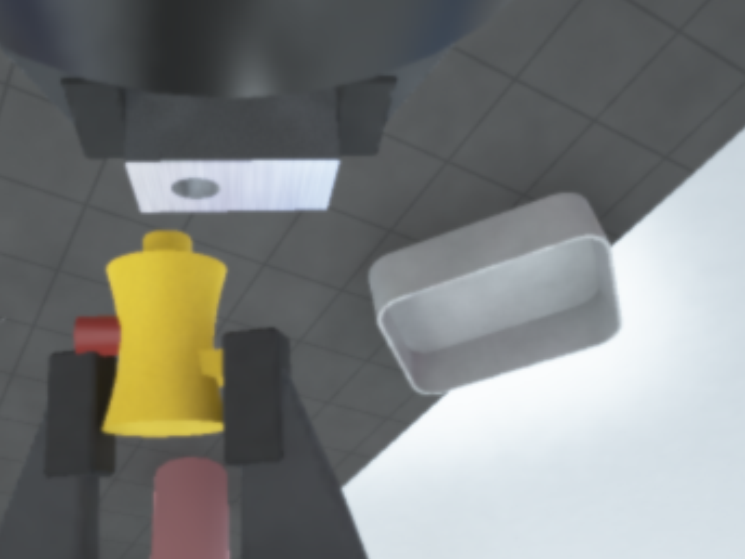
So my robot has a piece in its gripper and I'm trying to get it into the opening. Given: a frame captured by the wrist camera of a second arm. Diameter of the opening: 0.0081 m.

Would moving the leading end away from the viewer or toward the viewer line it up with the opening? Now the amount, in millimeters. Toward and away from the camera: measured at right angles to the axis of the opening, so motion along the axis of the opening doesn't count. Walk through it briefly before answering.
Leading end at (167, 238), opening at (195, 188)
Gap along the axis ≈ 9.3 mm
Pushed straight in, it lands at (167, 184)
Its miss has a component of 3.5 px toward the viewer
Scale that way ≈ 2.67 px/mm
Offset = 3.5 / 2.67 = 1.3 mm
Answer: 1.3 mm away
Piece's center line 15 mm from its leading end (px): (167, 331)
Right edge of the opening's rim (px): (220, 189)
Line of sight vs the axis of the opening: 65°
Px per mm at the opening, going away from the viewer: 2.6
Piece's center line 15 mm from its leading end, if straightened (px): (167, 331)
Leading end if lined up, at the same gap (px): (196, 242)
